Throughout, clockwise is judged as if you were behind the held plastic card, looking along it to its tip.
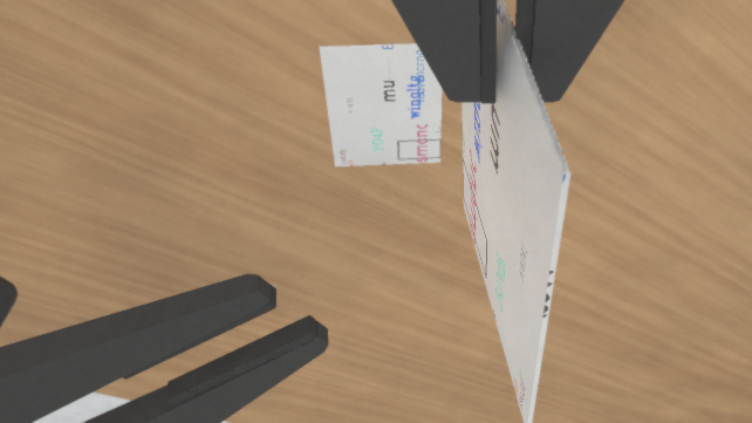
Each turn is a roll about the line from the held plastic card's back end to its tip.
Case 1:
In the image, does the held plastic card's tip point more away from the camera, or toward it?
Away
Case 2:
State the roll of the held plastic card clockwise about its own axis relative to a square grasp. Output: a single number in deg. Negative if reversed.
-14
